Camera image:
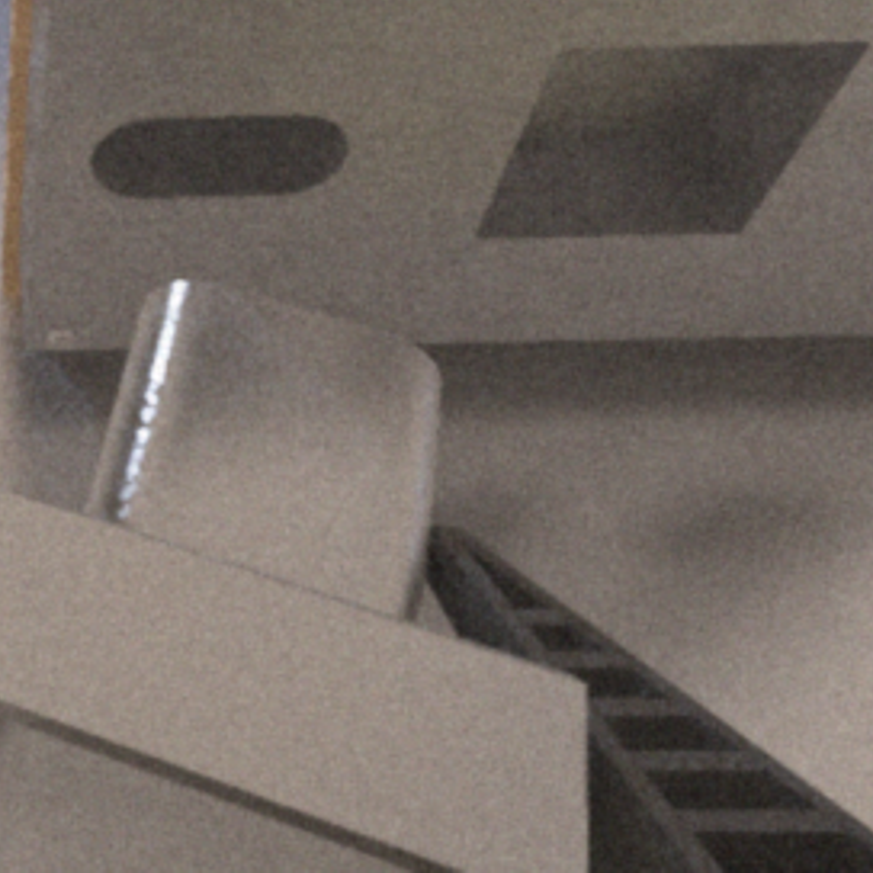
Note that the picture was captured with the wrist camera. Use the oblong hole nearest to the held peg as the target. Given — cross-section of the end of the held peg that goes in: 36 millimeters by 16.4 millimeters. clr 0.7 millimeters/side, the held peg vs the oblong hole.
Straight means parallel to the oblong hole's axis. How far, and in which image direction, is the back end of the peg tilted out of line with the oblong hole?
19° to the left

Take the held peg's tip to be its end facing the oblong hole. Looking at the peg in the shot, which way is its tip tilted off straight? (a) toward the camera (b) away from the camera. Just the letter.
b

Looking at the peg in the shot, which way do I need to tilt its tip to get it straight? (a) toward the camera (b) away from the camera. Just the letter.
a

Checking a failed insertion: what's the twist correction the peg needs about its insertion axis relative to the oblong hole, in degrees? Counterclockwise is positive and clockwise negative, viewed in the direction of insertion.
3°

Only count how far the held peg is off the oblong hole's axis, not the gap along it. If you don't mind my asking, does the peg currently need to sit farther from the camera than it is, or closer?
farther

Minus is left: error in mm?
3.3 mm
